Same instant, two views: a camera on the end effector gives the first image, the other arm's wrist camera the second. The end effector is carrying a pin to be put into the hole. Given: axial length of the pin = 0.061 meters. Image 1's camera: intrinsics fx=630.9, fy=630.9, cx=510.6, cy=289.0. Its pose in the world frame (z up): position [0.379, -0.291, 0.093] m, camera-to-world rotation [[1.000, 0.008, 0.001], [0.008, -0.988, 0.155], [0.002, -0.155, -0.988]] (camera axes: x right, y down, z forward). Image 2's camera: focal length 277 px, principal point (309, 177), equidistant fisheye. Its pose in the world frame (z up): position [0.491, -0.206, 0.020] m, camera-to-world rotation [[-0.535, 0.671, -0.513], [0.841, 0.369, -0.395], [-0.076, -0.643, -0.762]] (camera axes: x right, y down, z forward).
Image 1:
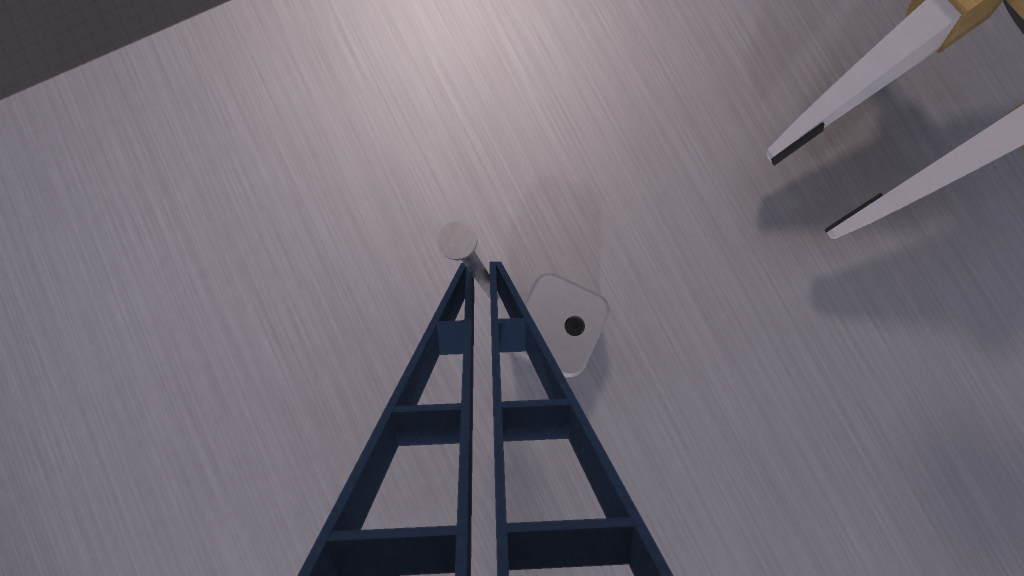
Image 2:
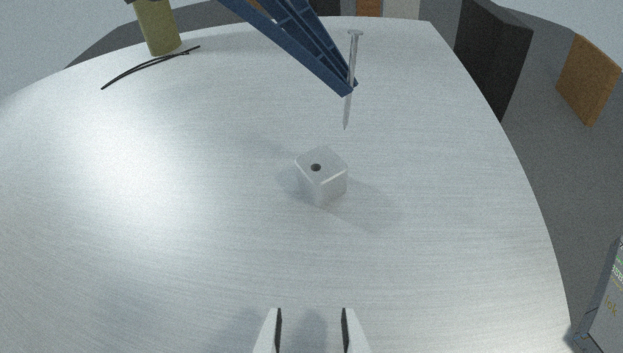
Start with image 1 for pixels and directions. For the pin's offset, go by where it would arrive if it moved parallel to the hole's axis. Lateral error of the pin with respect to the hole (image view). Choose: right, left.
Left
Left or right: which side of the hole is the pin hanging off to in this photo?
left
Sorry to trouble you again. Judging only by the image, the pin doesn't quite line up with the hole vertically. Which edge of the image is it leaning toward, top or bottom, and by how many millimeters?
Top, 6.8 mm
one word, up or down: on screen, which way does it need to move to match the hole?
down
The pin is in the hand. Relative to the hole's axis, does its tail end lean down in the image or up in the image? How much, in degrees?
Up, 3 deg
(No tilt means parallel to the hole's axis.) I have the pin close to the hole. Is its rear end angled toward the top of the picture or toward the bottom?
Top
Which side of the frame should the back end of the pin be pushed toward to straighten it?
Right
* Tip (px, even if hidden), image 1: (496, 298)
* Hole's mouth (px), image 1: (574, 325)
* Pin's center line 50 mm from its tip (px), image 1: (467, 254)
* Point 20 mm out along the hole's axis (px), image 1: (581, 318)
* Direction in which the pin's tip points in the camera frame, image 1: [0.11, 0.20, 0.97]
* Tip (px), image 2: (344, 129)
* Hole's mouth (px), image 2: (315, 167)
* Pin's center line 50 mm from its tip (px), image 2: (353, 52)
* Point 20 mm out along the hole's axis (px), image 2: (313, 142)
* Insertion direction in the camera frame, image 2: [0.08, 0.64, 0.76]
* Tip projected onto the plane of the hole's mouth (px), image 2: (344, 146)
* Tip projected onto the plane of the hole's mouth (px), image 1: (497, 304)
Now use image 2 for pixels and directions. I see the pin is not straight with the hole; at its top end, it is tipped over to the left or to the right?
It is tipped to the right.
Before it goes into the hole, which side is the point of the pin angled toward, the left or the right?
It's angled toward the left.
